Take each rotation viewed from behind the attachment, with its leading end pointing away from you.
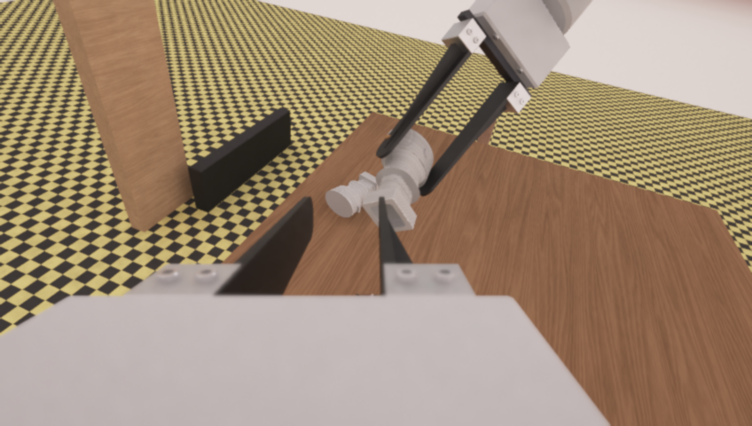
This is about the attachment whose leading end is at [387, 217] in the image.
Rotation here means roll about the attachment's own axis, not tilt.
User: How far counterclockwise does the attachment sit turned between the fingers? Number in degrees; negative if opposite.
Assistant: 14
